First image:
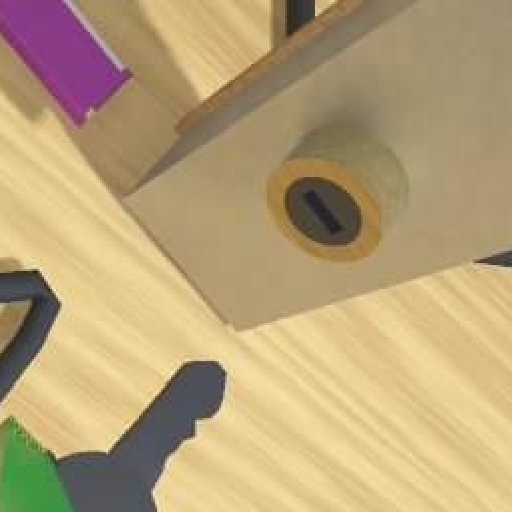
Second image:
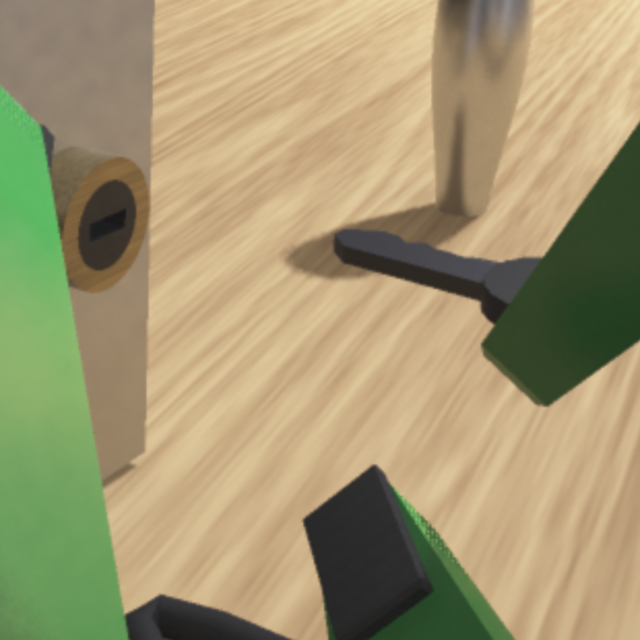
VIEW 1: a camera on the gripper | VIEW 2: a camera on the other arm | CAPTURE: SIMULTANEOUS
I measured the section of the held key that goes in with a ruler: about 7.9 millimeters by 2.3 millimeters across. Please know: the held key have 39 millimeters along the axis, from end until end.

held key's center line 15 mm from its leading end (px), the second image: [446, 268]
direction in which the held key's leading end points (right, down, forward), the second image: [-0.76, -0.25, 0.59]
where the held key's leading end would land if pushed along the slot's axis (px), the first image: [355, 196]
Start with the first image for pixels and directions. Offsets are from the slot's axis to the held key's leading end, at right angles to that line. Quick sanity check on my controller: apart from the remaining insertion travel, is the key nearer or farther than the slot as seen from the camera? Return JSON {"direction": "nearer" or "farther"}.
{"direction": "nearer"}
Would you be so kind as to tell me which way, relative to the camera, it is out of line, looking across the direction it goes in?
Toward the camera
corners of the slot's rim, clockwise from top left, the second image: [89, 224], [125, 208], [125, 226], [89, 243]
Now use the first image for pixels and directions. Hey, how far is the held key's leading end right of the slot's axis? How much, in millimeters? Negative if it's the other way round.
2
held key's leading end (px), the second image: [338, 239]
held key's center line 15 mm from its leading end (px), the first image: [155, 442]
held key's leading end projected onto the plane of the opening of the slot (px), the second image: [107, 178]
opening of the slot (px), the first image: [322, 212]
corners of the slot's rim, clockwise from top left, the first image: [300, 195], [313, 189], [344, 229], [331, 234]
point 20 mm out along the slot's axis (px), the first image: [254, 294]
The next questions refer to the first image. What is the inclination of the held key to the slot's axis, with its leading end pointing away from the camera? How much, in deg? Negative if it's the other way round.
0
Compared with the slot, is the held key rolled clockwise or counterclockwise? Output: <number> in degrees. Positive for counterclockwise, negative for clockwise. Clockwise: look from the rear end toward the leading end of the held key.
0
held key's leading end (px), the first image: [216, 368]
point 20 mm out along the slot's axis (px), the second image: [219, 258]
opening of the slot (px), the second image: [107, 225]
